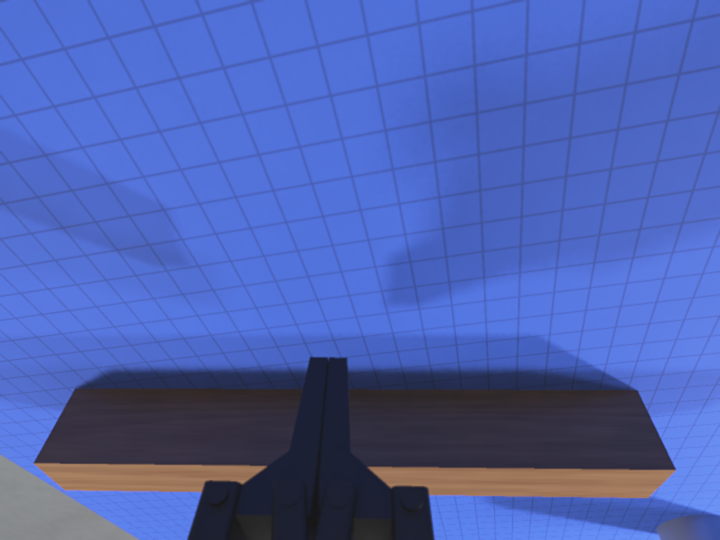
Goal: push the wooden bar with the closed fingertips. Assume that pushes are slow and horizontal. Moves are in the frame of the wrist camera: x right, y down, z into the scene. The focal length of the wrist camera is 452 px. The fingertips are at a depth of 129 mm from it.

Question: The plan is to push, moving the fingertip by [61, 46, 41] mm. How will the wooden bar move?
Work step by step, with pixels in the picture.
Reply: The push goes from [330, 378] to [499, 475].
In the picture, it goes mostly right.
The center of mass is at [348, 440]. Projected to the push's height, it's at [347, 466].
The push's line passes above the center of mass.
Pushing right, above the center of mass, turns it clockwise.
Answer: It slides, and turns clockwise by about 15° (seen from above).
